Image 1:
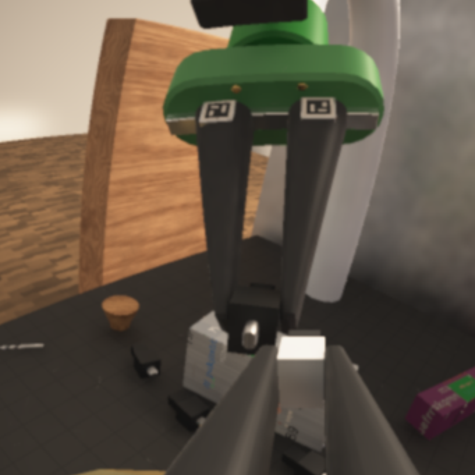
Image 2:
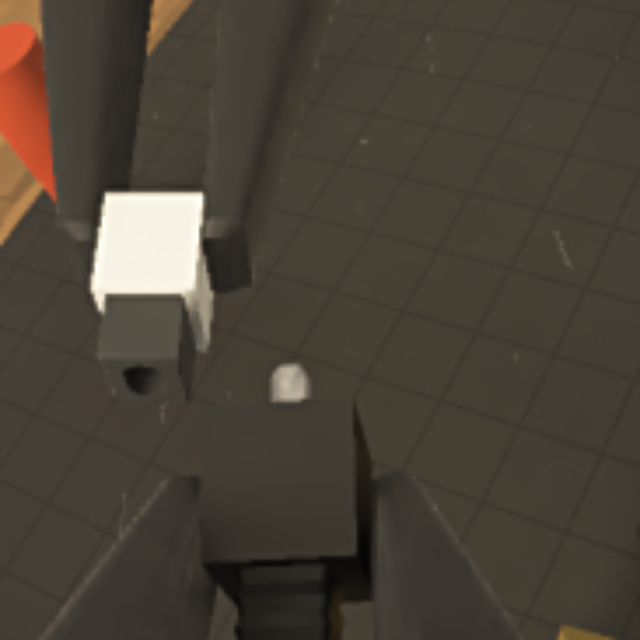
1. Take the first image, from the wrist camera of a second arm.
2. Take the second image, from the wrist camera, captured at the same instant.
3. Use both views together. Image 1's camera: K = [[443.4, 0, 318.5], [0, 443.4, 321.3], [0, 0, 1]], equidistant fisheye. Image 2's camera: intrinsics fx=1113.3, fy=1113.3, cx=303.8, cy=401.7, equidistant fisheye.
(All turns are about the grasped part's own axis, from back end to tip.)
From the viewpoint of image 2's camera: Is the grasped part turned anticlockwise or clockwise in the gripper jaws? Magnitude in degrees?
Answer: 8° anticlockwise
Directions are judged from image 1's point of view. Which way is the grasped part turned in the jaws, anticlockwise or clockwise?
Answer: Clockwise
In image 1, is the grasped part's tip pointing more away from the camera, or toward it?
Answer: Toward
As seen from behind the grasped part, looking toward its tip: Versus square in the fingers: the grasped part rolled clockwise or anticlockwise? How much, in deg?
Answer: 8° anticlockwise
